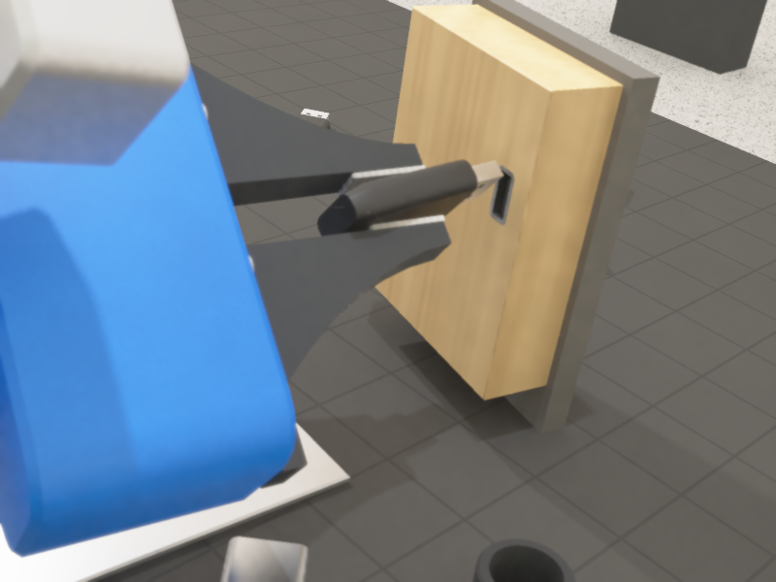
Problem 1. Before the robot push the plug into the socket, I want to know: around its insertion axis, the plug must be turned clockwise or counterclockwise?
Counterclockwise

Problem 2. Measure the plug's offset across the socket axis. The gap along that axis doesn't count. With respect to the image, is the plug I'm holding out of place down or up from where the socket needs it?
up

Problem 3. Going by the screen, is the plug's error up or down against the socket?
The error is up on the screen.

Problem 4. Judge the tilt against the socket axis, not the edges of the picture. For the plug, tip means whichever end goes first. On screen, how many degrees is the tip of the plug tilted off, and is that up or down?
6°, up

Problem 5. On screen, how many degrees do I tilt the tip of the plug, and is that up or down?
6°, down

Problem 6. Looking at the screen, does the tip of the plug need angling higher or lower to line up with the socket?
Lower

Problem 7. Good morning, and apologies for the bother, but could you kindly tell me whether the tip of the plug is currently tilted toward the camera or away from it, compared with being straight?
Away
